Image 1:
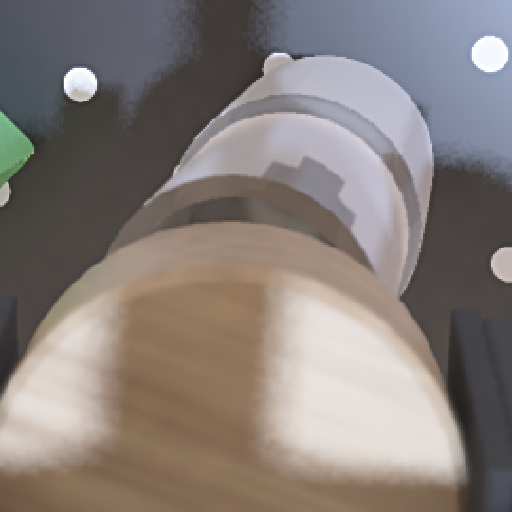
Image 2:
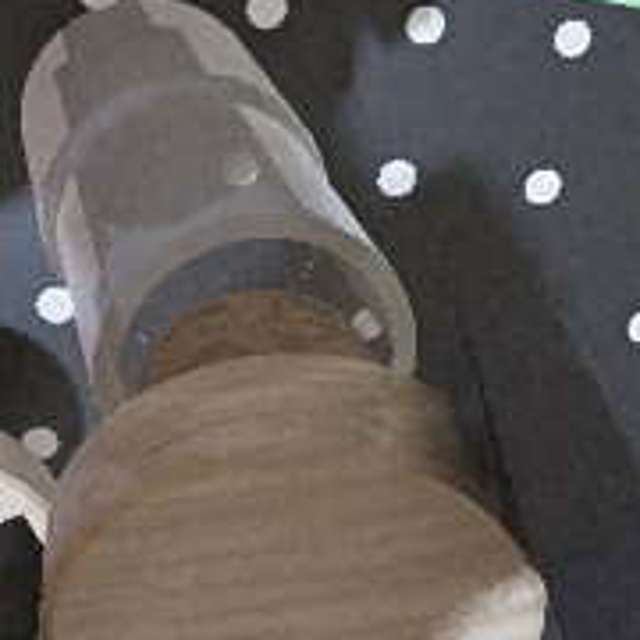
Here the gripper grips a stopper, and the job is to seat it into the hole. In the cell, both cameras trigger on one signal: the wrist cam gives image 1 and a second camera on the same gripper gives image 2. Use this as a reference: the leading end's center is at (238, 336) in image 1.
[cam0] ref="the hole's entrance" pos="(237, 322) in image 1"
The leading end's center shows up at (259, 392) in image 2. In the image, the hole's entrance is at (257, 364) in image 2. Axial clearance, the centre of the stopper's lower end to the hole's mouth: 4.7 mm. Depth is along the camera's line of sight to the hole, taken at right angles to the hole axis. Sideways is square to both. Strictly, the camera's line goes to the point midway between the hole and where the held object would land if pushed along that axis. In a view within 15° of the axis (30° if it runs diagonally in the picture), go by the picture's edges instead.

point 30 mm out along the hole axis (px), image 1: (174, 435)
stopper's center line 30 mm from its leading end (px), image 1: (226, 464)
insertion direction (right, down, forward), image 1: [0.15, -0.05, 0.99]
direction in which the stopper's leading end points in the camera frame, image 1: [0.00, -0.07, 1.00]
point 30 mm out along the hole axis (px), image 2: (333, 522)
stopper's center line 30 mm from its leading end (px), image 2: (286, 583)
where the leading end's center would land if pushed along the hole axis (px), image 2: (249, 370)
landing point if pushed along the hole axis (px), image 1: (246, 321)

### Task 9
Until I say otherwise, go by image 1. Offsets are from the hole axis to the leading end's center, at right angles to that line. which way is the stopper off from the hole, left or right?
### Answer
right

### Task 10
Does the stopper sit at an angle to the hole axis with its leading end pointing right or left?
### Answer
left

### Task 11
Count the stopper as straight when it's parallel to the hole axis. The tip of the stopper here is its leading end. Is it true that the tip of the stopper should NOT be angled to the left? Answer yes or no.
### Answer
yes
